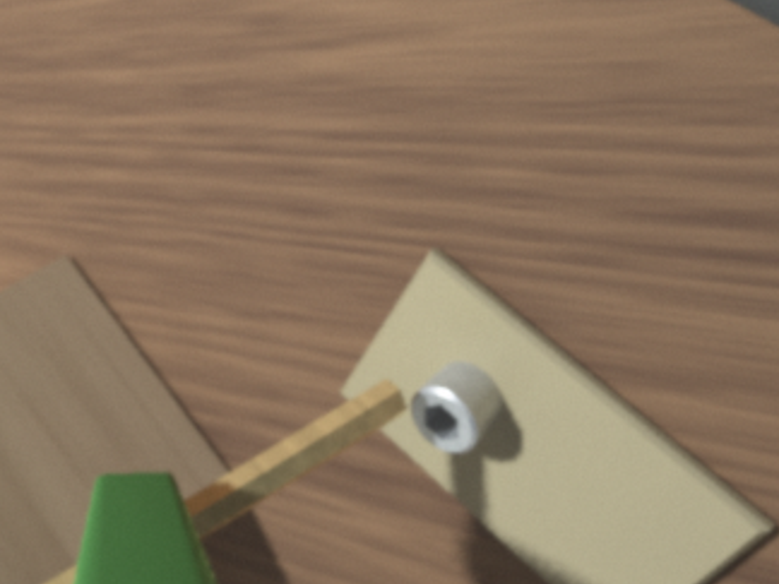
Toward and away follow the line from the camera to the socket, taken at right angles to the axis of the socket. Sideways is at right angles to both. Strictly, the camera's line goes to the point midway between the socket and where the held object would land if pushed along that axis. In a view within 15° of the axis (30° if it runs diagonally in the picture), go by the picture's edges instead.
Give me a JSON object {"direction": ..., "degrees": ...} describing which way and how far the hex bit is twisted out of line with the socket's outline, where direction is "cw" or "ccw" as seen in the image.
{"direction": "ccw", "degrees": 24}

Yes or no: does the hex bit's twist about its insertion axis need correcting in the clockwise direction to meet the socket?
Yes

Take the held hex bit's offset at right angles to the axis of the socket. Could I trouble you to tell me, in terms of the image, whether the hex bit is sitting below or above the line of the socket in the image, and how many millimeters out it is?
Above, 5.2 mm

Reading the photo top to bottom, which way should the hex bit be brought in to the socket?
Toward the bottom

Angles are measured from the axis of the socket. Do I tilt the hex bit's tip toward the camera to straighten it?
No.
